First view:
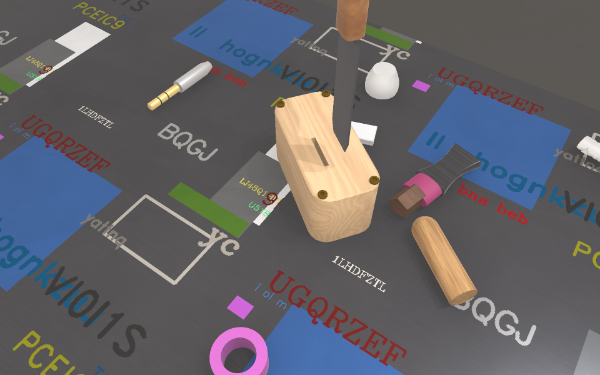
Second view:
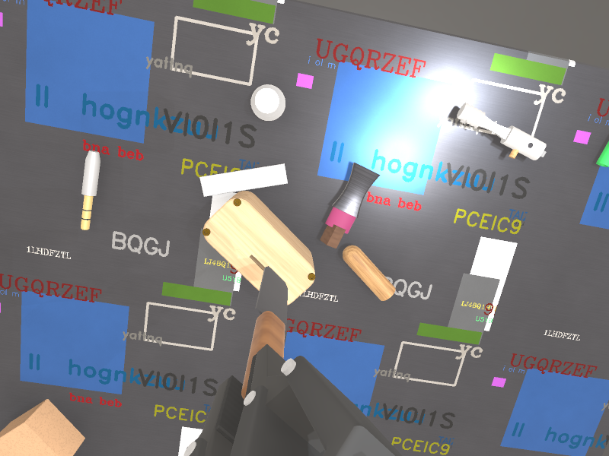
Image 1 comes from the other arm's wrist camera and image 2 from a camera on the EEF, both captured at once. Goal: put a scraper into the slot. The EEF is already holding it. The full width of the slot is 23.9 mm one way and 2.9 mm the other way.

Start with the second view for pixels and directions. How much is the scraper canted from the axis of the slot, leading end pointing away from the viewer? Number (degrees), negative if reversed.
0.0
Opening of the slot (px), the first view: x=319, y=151
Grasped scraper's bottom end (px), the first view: x=339, y=141
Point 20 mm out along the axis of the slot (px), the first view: x=321, y=128
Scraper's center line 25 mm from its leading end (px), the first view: x=342, y=109
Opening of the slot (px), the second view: x=261, y=266
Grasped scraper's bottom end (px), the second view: x=276, y=274
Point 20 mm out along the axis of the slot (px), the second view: x=259, y=276
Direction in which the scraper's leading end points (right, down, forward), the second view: [-0.03, -0.22, 0.97]
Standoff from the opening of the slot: 15.0 mm
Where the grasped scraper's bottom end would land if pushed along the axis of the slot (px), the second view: x=277, y=267
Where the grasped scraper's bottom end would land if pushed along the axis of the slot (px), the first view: x=337, y=158
